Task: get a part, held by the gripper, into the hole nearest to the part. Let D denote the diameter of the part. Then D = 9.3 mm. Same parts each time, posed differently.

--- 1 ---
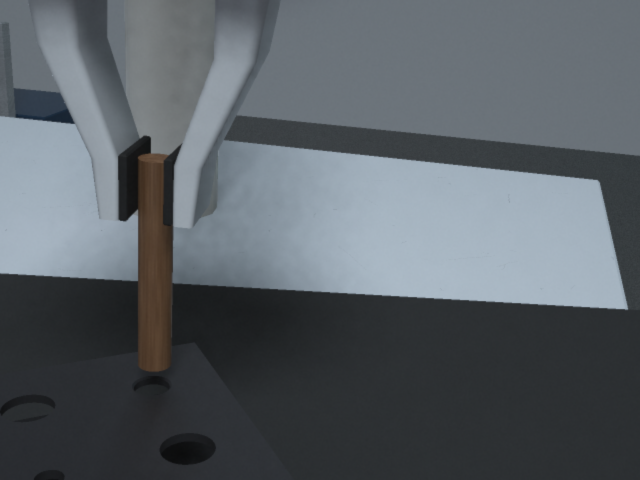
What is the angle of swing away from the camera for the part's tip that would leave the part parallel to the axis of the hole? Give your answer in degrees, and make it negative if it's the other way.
0
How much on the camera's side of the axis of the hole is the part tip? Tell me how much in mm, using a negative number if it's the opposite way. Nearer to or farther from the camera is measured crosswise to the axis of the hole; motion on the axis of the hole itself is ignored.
-4
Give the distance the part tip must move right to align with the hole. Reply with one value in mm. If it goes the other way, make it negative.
-1
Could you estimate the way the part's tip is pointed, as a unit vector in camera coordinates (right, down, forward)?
[-0.07, 0.94, 0.34]

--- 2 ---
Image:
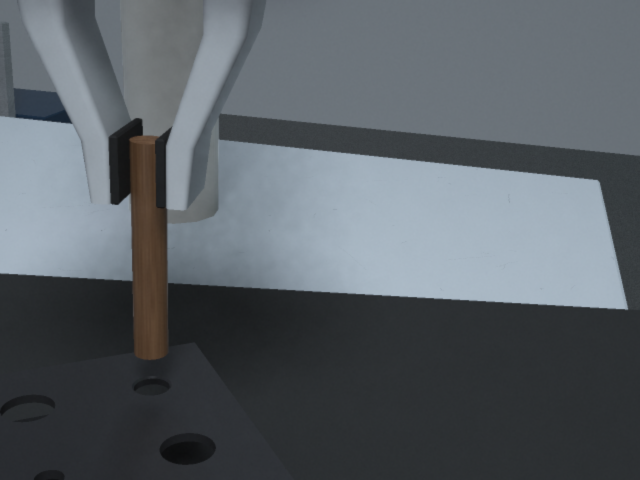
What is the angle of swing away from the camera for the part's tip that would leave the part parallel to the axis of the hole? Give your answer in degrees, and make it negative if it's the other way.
0
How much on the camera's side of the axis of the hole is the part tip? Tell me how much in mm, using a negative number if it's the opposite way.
0
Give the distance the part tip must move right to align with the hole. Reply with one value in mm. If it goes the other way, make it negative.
0
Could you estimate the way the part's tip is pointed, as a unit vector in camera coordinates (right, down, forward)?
[-0.05, 0.94, 0.34]

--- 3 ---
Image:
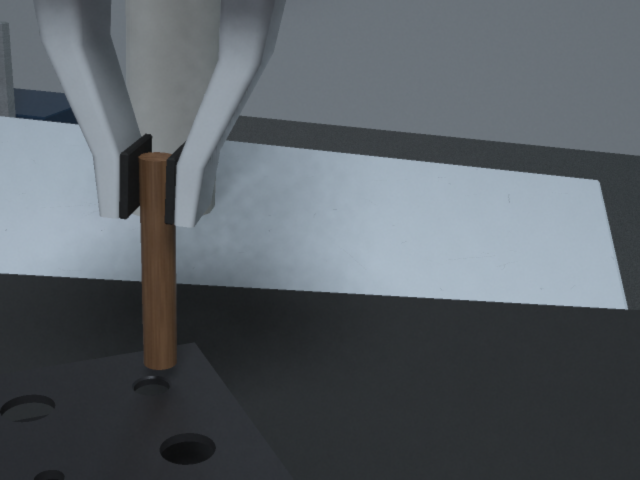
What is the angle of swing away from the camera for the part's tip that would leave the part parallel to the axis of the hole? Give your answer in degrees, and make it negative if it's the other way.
0
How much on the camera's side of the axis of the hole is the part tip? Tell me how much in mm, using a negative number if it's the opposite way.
-4
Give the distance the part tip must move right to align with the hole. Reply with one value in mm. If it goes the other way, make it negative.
-3
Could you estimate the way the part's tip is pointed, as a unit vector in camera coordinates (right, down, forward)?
[-0.05, 0.94, 0.34]

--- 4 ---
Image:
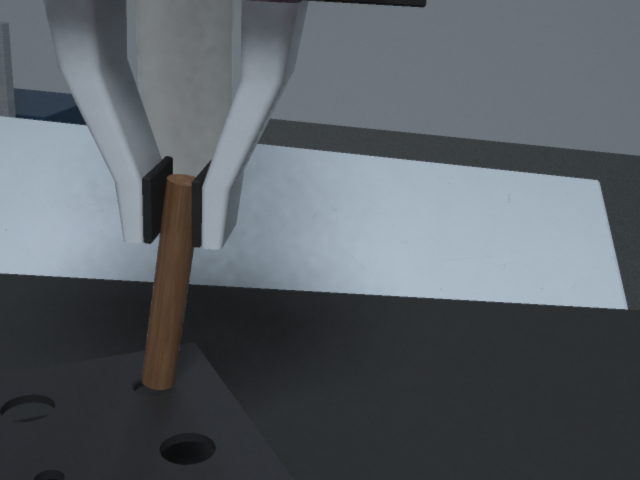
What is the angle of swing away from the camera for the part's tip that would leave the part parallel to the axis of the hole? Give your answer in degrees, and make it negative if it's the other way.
-2
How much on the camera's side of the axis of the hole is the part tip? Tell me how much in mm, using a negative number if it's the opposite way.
-1
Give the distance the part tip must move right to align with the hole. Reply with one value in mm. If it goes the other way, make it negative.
-2
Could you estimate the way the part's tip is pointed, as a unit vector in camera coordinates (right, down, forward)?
[-0.18, 0.92, 0.34]
